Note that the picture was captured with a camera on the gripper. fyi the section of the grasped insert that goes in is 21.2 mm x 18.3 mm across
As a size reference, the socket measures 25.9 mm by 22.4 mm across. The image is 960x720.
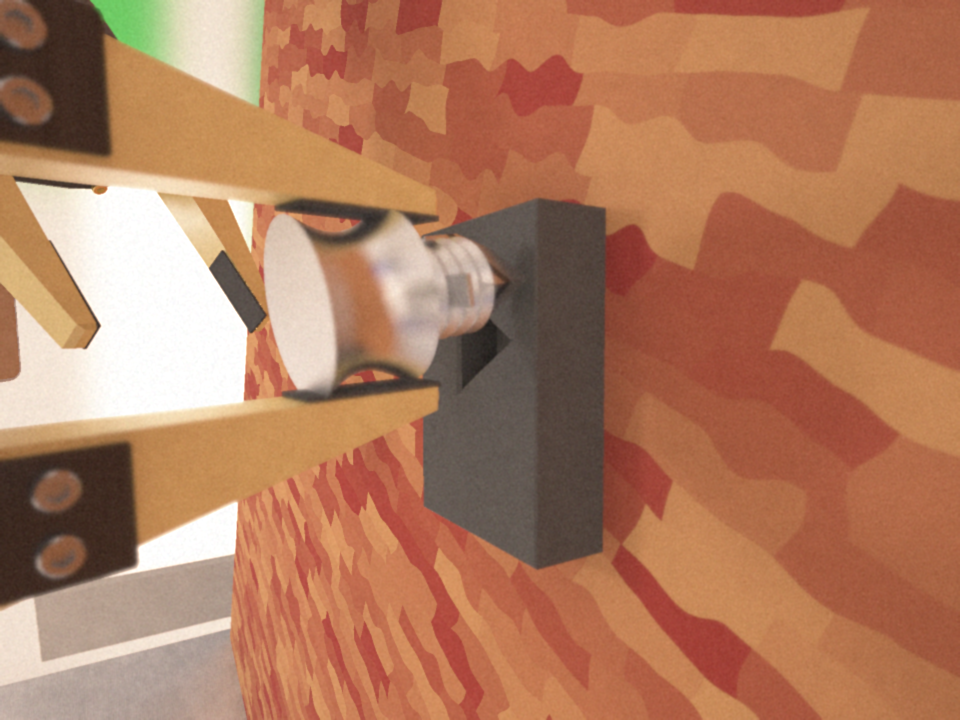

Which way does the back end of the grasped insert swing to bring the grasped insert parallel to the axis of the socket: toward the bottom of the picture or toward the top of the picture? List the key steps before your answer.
Leading end at [504, 278]
30 mm back along its center line: [377, 298]
If it were straight, that would be at [371, 271]
The difference has a component of 27.3 px toward the bottom of the picture
At about 5.43 px/mm, that's 27.3 / 5.43 = 5.0 mm
Its back end leans asin(5.0 / 30) = 10° that way, so its leading end points toward the top of the picture
So: Up
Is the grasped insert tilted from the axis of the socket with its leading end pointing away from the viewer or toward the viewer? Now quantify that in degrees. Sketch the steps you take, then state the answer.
If it were straight, the grasped insert would be seen about 56° from end-on
It's seen about 53° from end-on
Its back end leans 56 - 53 = 3° toward the viewer, so its leading end points away from the viewer
So: 3° away
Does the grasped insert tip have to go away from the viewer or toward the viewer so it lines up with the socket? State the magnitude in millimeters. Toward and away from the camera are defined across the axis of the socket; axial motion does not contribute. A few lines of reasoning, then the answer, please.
Leading end at [504, 278], socket at [473, 340]
Gap along the axis ≈ 3.6 mm
Pushed straight in, it lands at [518, 279]
Its miss has a component of 43.6 px toward the viewer
Scale that way ≈ 2.39 px/mm
Offset = 43.6 / 2.39 = 18.2 mm
So: 18.2 mm away
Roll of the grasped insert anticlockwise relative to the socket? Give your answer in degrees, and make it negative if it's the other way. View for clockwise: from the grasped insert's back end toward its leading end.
-3
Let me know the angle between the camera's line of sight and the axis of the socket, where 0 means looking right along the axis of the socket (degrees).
59
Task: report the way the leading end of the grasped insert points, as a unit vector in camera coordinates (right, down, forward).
[0.81, -0.20, 0.54]
